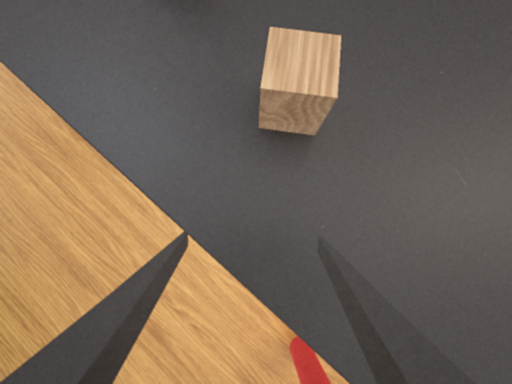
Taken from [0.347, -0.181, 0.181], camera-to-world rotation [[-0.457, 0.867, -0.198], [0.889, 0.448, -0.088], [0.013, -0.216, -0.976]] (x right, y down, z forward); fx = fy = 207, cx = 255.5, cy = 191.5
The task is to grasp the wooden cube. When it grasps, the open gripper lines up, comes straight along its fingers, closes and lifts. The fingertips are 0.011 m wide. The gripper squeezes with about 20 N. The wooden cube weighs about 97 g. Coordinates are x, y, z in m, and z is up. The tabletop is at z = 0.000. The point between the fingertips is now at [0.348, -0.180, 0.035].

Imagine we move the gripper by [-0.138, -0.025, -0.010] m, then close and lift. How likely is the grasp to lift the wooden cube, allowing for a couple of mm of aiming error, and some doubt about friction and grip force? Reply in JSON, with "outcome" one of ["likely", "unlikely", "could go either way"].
{"outcome": "likely"}

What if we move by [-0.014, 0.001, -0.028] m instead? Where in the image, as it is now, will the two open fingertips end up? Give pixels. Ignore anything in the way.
[208, 223] and [315, 227]

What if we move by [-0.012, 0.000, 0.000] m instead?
[197, 221] and [325, 226]

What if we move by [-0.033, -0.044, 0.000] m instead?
[160, 168] and [281, 173]

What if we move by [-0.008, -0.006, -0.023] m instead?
[196, 225] and [306, 230]
